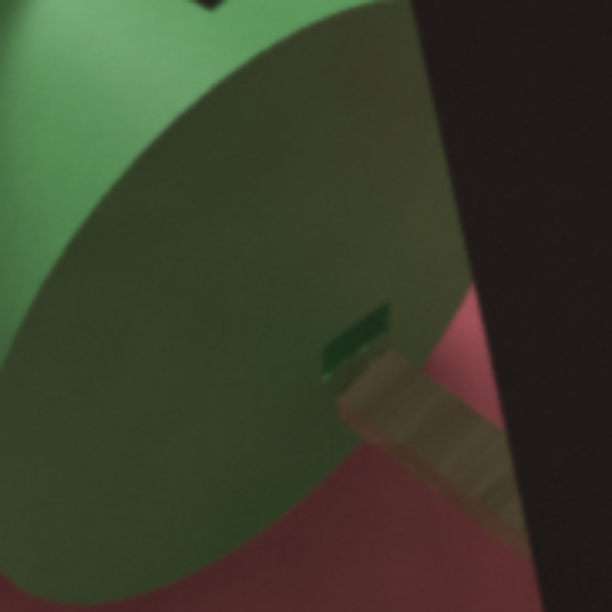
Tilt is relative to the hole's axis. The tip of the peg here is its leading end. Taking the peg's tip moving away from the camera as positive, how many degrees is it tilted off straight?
-5°
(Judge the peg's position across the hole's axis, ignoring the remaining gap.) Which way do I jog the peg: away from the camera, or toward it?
toward
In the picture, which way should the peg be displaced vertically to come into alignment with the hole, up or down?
Up
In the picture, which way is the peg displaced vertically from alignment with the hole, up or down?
Down
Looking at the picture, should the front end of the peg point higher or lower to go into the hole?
higher
